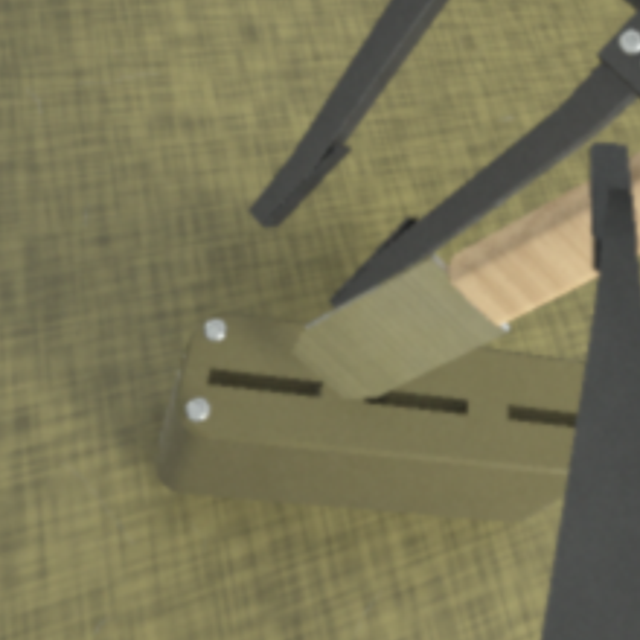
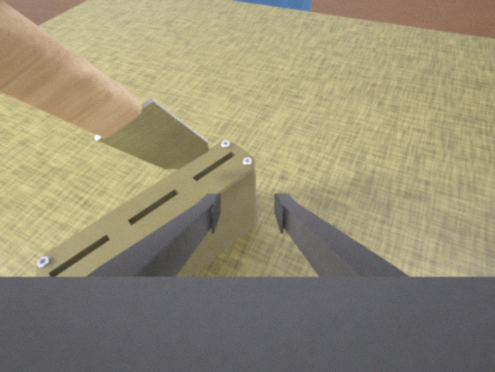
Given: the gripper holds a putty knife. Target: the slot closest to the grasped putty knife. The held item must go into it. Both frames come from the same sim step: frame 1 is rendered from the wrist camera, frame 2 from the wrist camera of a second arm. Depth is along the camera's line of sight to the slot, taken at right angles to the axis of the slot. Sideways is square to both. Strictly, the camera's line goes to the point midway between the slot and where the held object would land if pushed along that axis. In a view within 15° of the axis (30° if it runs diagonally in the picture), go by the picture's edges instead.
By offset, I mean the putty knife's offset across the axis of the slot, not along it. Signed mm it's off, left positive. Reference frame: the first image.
-9.7 mm

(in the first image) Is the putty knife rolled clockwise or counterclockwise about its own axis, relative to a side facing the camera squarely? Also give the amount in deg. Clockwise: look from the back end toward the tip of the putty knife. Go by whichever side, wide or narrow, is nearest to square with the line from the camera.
32° counterclockwise

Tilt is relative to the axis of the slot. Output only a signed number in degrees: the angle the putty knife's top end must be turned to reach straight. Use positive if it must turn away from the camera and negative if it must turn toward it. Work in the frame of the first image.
-19

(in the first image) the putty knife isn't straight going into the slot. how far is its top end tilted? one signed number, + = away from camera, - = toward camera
+19°

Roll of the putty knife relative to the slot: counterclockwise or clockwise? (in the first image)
clockwise

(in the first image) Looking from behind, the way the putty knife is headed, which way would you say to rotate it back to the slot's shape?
Counterclockwise.

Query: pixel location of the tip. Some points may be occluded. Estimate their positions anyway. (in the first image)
(319, 373)

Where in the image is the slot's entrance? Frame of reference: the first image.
(266, 383)

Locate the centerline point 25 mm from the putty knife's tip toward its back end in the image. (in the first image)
(394, 334)

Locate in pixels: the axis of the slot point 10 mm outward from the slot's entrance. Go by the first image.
(273, 369)

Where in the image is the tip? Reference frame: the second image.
(193, 159)

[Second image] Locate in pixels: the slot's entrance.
(214, 165)

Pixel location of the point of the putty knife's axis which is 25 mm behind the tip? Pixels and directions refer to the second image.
(164, 142)

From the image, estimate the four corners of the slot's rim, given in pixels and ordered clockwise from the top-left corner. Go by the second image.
(192, 177), (231, 151), (235, 154), (196, 181)

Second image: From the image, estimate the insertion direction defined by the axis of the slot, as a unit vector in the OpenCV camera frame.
[0.06, 0.61, 0.79]

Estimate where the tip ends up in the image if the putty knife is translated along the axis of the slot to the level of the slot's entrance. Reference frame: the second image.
(198, 175)

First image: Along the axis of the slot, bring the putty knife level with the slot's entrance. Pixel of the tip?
(308, 390)

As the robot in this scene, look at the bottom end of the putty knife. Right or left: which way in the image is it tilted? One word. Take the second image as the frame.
right

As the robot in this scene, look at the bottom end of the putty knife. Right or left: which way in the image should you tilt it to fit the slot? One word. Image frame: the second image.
left

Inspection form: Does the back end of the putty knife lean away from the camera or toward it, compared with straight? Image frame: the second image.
The back end leans 21° toward the camera.

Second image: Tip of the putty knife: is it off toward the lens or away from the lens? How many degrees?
Away from the lens, 21°
